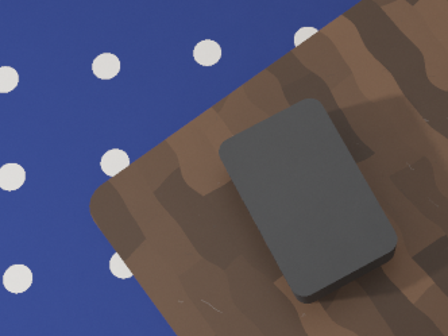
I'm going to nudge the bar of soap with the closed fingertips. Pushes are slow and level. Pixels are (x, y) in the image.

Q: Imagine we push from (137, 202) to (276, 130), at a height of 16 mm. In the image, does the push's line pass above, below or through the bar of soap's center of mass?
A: Above it

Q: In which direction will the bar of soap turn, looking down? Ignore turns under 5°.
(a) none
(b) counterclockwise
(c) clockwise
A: c
